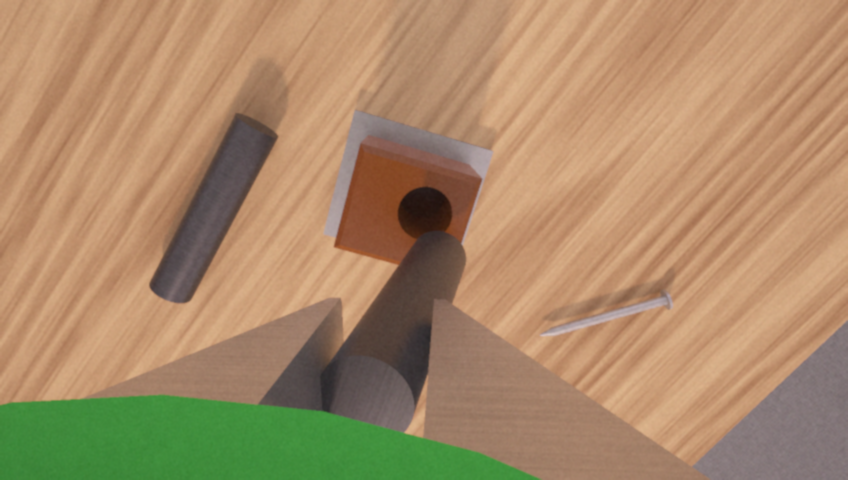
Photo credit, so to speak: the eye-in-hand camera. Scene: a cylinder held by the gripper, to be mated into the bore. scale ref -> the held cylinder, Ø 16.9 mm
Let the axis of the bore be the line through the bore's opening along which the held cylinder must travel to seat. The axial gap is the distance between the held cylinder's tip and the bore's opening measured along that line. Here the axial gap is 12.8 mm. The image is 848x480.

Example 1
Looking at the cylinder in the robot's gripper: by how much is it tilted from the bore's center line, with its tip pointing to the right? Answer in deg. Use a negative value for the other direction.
13

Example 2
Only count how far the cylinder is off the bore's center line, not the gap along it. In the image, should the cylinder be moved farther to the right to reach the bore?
No

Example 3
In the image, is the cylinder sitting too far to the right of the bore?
Yes

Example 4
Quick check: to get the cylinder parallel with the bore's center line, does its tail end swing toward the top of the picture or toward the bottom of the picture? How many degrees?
2° up

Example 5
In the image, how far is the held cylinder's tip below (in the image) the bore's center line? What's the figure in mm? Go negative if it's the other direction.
11

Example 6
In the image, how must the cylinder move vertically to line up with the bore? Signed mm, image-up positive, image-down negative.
+11 mm
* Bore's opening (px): (425, 213)
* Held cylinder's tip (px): (438, 258)
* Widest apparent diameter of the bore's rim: 55 px
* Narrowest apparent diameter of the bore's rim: 53 px
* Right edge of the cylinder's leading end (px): (466, 260)
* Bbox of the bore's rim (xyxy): [397, 186, 452, 240]
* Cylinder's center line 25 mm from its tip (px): (422, 289)
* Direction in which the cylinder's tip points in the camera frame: [0.20, -0.29, 0.94]
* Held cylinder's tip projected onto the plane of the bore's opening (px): (435, 246)
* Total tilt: 13°
